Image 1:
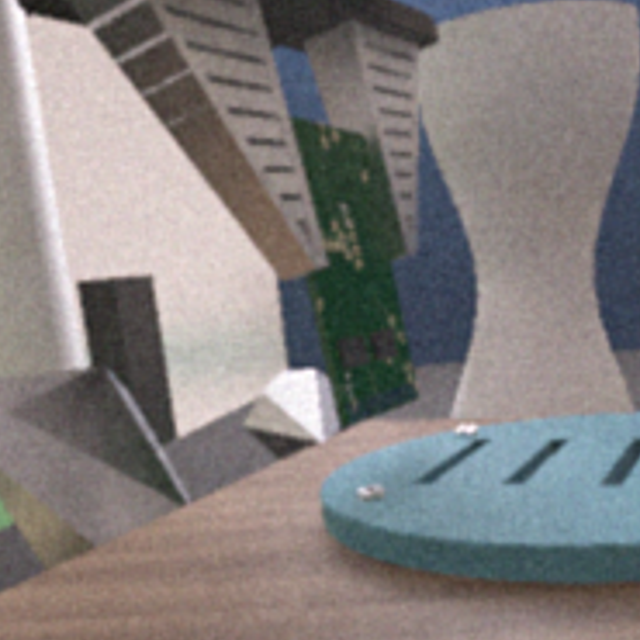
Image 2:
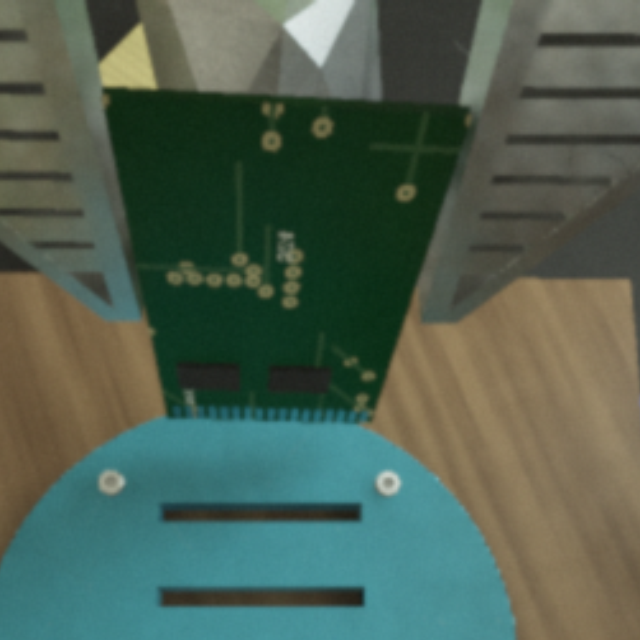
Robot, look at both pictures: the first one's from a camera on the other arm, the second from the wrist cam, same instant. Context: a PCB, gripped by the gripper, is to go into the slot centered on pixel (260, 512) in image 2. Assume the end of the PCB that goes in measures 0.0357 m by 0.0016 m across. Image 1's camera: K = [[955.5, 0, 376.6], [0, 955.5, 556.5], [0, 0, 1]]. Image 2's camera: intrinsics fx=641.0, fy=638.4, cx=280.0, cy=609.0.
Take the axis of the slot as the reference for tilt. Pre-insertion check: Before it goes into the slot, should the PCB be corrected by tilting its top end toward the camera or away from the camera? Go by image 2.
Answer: Its top end should be tilted 8° toward the camera.

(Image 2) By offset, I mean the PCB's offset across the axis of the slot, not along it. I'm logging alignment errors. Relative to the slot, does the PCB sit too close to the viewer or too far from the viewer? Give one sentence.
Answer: It sits too far from the viewer.

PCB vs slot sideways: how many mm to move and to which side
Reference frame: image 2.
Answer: 1.7 mm, left

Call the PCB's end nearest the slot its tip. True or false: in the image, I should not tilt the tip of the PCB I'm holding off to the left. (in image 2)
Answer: True

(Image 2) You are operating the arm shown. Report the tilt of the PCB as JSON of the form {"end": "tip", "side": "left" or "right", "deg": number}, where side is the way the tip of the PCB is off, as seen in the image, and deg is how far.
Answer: {"end": "tip", "side": "left", "deg": 2}

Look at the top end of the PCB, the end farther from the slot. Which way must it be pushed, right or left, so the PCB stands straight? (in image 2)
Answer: Left
